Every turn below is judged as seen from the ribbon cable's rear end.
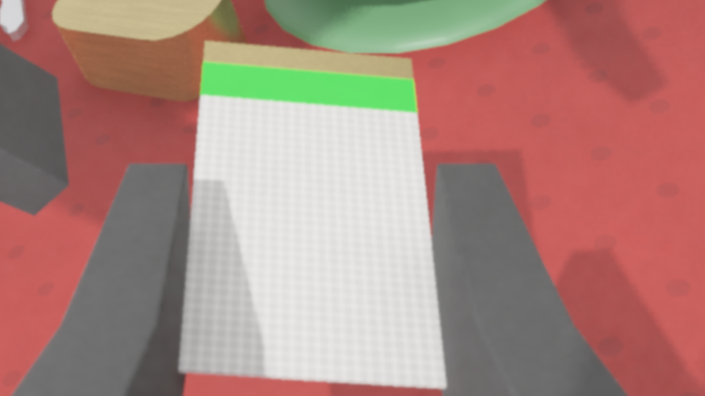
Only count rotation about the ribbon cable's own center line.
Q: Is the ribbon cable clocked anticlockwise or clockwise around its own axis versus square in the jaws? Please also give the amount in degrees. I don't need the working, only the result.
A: Clockwise, 6.5 degrees
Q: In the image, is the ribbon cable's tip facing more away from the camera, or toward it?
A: Away
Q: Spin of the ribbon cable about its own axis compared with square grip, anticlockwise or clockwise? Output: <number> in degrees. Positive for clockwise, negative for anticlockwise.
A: 6.5
